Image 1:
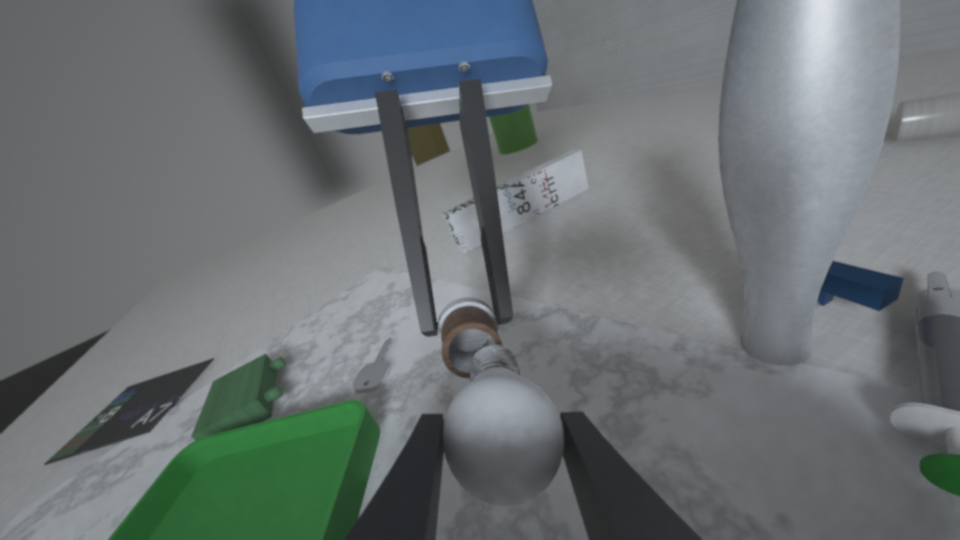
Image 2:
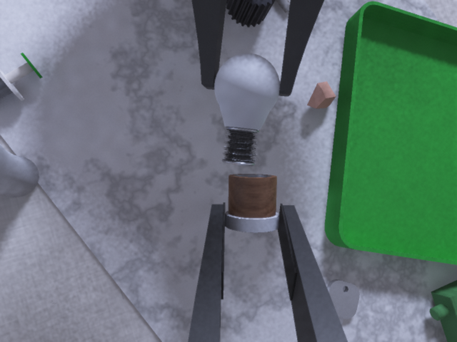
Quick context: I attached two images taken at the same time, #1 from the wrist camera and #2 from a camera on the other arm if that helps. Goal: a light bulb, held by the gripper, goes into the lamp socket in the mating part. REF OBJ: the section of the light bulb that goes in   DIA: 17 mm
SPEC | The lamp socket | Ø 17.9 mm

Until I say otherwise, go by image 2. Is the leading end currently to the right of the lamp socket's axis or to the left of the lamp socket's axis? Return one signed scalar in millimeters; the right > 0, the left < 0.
-6.9
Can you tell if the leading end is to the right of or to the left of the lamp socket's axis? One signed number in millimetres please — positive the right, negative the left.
-6.9
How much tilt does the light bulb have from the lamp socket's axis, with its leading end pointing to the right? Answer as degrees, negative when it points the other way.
-5
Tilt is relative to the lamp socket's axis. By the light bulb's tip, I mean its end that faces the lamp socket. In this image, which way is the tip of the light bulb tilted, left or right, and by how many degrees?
Left, 5 degrees
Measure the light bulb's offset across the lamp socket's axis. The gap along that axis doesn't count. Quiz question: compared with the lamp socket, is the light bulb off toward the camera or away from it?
Away from it
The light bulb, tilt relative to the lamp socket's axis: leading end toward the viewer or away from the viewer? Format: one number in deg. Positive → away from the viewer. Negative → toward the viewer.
+2
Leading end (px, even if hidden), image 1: [493, 364]
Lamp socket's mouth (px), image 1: [472, 351]
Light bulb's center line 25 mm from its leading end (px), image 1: [499, 407]
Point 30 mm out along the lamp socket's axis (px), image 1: [482, 401]
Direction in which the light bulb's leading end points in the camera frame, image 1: [0.00, -0.24, 0.97]
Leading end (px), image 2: [238, 163]
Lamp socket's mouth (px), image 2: [252, 175]
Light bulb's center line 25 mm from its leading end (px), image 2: [244, 111]
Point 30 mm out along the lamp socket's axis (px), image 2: [254, 111]
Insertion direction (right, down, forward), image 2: [-0.02, 1.00, 0.07]
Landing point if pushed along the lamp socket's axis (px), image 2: [238, 174]
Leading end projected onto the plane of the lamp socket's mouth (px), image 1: [491, 357]
